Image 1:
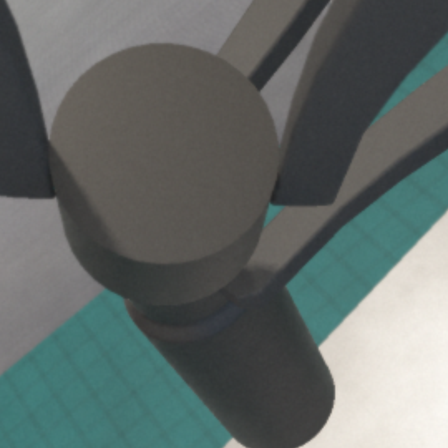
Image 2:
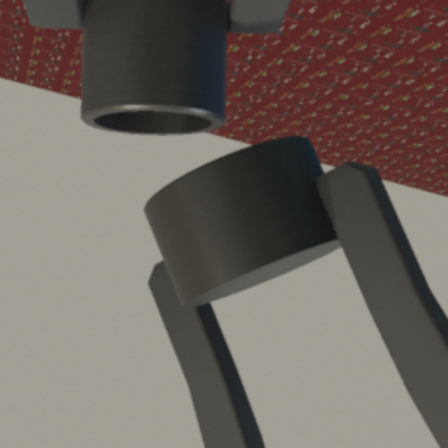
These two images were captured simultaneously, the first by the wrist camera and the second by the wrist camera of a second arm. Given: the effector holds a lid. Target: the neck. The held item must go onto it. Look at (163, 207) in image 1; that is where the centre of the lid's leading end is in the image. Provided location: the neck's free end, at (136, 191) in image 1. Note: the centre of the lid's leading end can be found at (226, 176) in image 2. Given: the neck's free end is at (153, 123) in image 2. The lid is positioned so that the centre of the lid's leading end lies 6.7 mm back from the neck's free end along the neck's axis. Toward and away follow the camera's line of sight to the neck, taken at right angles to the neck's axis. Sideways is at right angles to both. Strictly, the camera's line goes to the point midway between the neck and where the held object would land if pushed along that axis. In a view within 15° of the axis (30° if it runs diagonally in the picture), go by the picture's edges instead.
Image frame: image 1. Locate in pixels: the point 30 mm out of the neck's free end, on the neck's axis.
(25, 28)
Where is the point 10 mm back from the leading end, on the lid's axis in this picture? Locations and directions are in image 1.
(163, 170)
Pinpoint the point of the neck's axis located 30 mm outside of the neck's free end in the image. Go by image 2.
(148, 348)
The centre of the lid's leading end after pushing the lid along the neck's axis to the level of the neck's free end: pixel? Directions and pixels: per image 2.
(227, 126)
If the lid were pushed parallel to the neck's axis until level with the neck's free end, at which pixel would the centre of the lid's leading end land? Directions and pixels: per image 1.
(182, 236)
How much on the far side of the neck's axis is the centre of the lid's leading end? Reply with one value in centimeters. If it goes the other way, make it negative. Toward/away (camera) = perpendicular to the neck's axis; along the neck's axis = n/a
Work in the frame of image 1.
-1.00
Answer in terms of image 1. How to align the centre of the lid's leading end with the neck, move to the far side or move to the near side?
far side
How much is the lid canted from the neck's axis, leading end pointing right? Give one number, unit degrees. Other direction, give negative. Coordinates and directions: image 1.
-13
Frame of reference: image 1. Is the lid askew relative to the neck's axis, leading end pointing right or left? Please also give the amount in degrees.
left, 13 deg
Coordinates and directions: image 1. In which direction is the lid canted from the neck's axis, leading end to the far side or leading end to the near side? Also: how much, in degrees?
far side, 20 deg
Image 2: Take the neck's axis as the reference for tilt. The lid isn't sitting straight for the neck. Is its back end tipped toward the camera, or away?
Toward
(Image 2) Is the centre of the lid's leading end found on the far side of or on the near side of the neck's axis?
far side
